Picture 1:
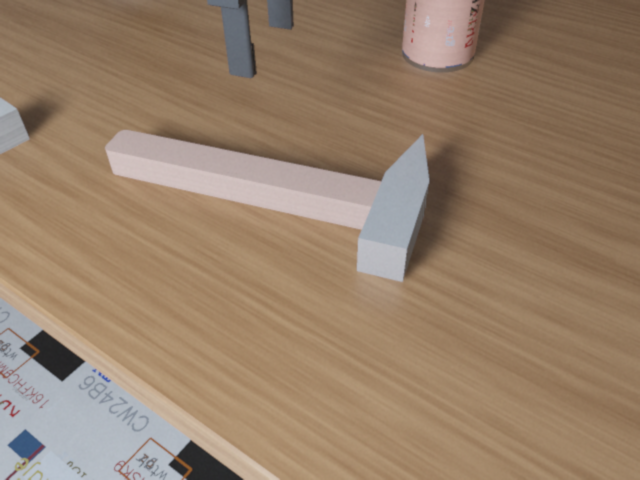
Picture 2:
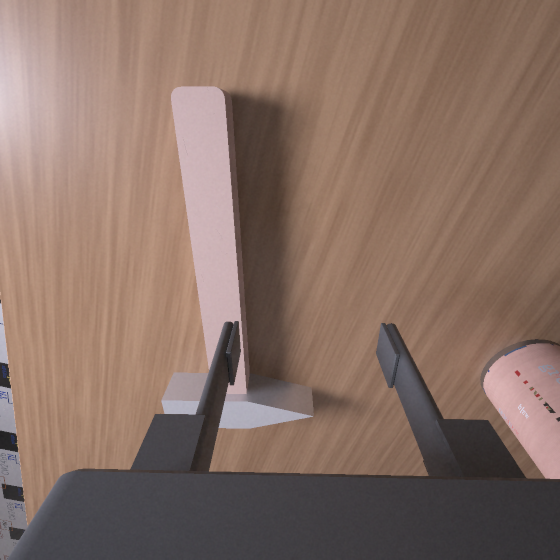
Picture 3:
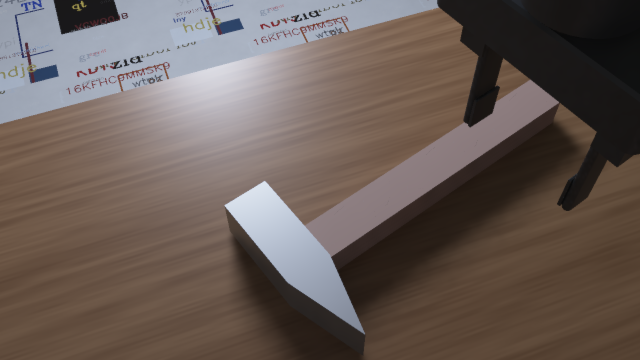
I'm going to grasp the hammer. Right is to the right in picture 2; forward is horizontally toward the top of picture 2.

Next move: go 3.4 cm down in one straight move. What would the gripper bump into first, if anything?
Nothing
